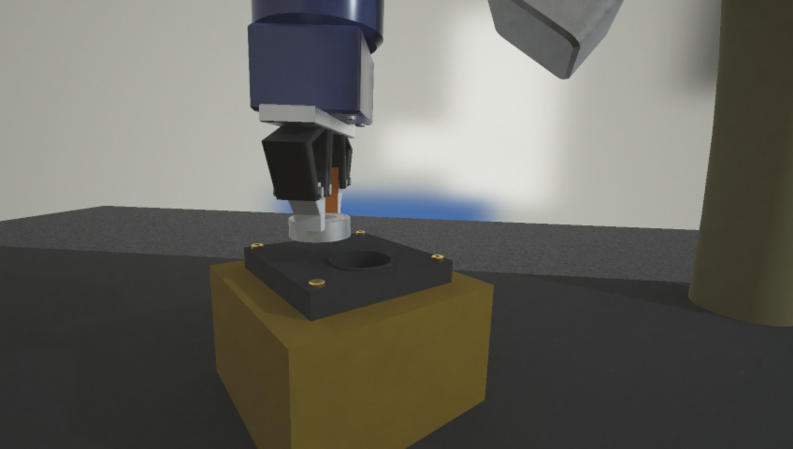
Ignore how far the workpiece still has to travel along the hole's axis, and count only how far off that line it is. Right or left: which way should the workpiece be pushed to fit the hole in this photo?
It should be pushed to the right.
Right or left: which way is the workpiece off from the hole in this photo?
It's off to the left.
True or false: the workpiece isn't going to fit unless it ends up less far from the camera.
True
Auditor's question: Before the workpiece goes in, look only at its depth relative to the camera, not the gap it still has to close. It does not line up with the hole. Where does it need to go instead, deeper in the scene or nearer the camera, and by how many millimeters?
Nearer the camera, 5 mm
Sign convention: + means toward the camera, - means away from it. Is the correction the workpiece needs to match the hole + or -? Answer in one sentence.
The correction is +.
